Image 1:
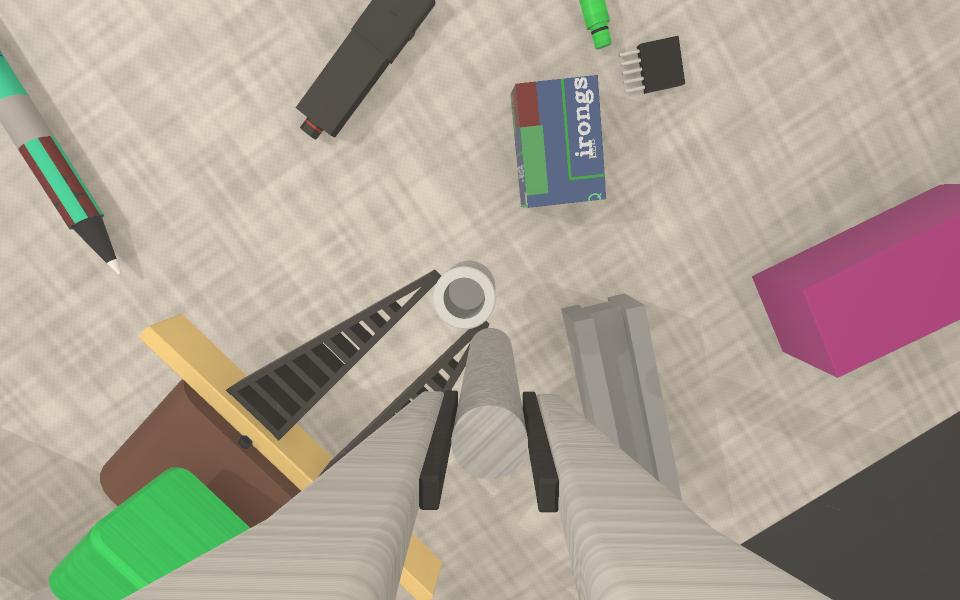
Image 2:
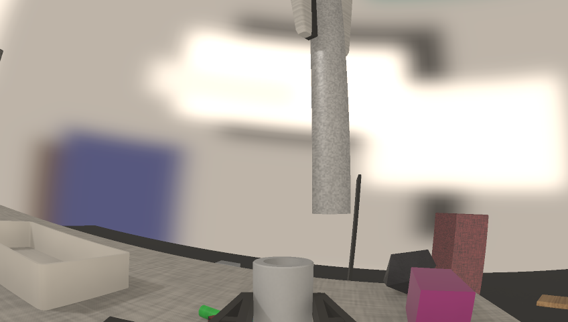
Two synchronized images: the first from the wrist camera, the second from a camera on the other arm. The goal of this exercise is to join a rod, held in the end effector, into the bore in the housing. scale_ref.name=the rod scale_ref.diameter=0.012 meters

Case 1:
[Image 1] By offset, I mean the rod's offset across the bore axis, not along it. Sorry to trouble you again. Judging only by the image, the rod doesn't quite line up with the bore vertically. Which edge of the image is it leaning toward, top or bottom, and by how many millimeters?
Bottom, 12.6 mm

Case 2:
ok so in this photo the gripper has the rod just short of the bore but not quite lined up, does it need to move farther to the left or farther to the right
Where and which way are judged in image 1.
farther to the left

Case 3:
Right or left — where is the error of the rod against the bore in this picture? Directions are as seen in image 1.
Right
